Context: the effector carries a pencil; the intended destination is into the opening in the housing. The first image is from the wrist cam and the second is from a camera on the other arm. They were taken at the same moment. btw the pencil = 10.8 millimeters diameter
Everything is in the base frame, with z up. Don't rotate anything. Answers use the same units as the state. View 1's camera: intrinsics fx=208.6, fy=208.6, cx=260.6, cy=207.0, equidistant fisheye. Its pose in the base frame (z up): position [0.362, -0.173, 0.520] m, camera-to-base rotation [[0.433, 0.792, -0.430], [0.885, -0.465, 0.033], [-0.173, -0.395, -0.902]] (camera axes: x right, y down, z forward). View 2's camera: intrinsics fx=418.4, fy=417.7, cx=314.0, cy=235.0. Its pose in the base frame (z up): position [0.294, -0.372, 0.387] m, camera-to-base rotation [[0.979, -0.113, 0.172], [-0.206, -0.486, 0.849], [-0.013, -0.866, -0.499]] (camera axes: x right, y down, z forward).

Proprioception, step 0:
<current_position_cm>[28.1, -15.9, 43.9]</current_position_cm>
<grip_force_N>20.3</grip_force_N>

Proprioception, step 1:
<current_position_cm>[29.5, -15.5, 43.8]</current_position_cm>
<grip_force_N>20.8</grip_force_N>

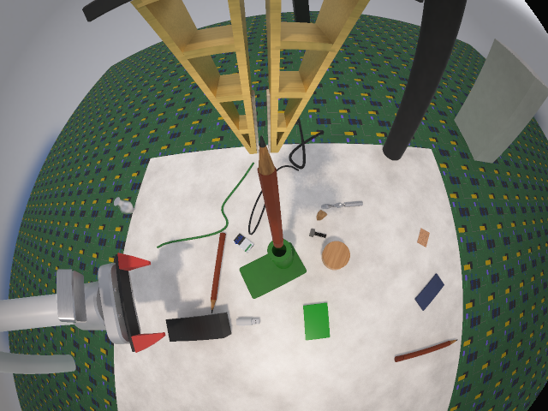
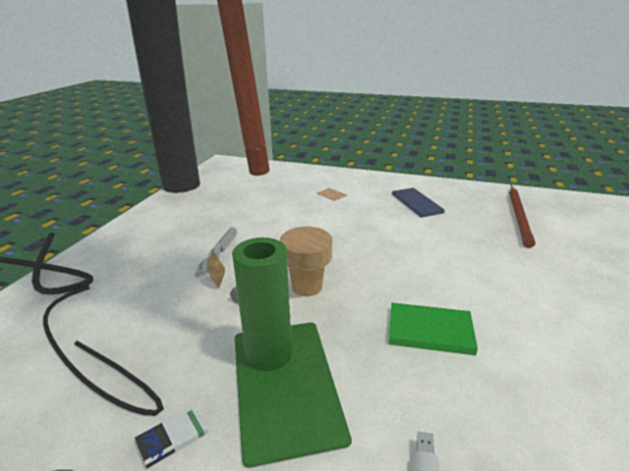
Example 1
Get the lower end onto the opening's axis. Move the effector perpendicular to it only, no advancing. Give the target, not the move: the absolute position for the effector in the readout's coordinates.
[29.1, -15.7, 43.8]
